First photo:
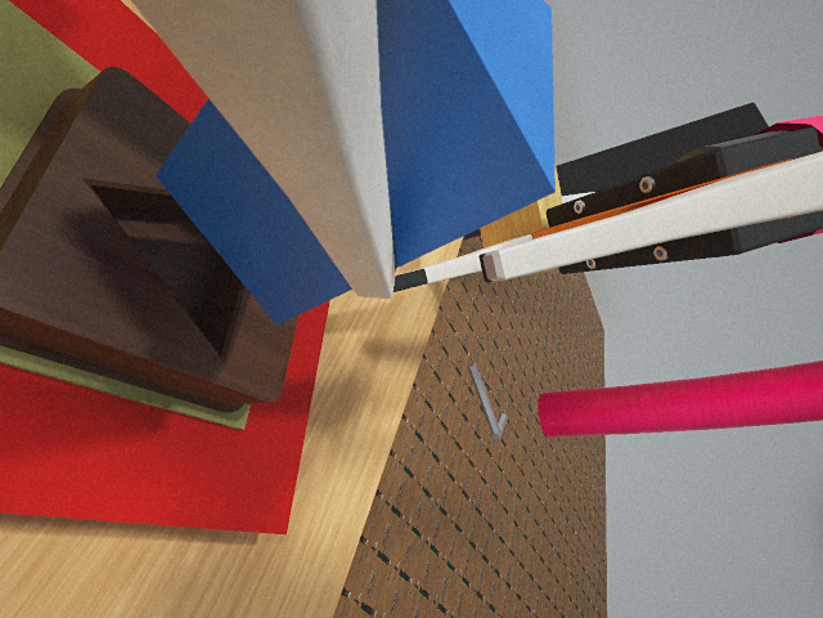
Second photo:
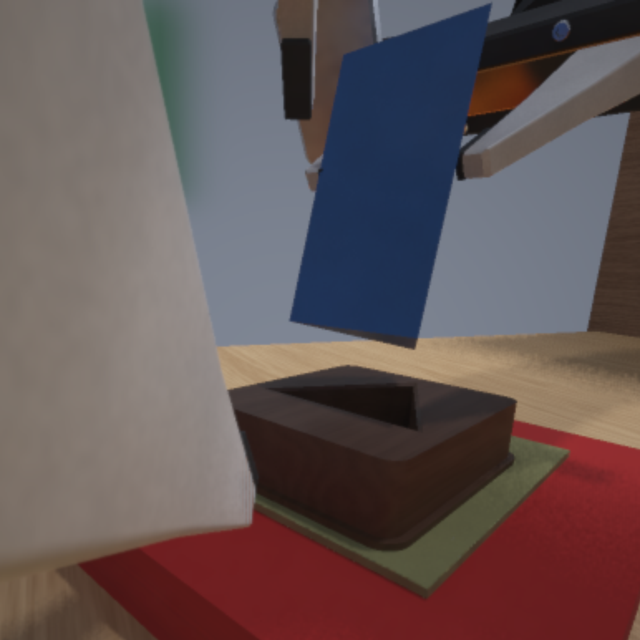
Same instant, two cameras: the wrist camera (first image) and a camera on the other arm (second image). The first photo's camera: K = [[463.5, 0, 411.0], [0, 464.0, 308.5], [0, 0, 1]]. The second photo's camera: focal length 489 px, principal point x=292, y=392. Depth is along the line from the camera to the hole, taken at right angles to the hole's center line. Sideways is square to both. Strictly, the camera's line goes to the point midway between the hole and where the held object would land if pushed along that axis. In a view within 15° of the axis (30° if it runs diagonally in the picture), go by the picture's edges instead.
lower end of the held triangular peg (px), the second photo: x=372, y=336
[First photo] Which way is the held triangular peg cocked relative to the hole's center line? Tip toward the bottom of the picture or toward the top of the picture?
down
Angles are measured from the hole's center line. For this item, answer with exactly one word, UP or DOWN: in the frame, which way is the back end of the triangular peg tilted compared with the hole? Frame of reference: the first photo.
UP
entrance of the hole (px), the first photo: x=203, y=249
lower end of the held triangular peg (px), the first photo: x=256, y=231
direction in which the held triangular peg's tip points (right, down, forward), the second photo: [-0.20, 0.98, 0.07]
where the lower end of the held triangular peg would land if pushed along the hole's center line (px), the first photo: x=210, y=248
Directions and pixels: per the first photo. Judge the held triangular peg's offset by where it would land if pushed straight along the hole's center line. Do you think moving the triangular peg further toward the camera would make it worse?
No
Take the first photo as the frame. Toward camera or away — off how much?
2 mm away from the camera.
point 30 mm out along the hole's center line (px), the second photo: x=374, y=294
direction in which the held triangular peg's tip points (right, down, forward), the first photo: [-0.69, 0.26, 0.68]
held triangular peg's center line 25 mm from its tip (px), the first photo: x=309, y=187
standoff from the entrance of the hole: 18 mm
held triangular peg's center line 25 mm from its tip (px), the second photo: x=391, y=248
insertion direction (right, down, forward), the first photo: [-0.84, 0.17, 0.51]
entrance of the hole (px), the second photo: x=365, y=397
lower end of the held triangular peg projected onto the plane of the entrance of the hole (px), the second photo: x=366, y=400
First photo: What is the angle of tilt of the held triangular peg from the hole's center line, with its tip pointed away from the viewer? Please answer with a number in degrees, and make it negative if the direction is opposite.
10
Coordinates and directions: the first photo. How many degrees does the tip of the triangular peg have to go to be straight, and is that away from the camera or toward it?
10°, toward the camera
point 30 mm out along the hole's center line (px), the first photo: x=282, y=220
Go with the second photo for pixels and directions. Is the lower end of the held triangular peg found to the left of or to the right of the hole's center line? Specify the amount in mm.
0 mm
